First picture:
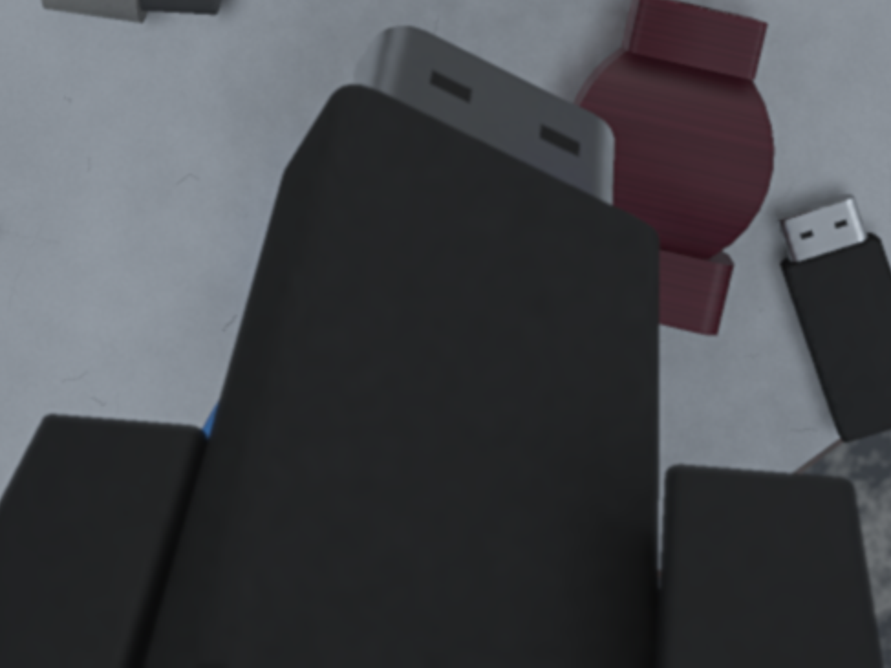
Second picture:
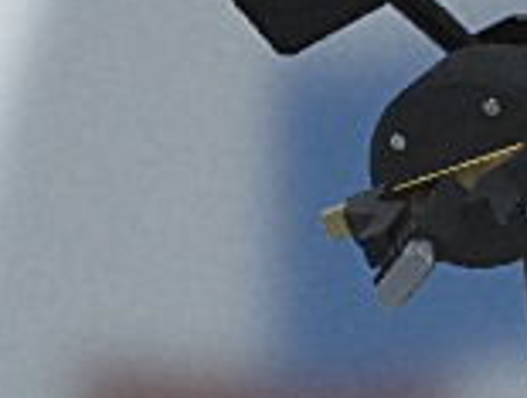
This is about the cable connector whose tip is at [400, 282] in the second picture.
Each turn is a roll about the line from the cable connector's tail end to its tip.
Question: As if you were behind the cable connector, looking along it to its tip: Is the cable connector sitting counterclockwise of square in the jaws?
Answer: no

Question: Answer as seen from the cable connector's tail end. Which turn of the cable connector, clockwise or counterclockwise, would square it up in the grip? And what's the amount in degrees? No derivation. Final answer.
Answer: 31° counterclockwise

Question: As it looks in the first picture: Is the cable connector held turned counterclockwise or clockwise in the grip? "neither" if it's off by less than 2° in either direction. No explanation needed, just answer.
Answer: clockwise

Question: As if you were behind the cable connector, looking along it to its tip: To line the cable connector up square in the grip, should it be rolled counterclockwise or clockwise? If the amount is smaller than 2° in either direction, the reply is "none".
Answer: counterclockwise
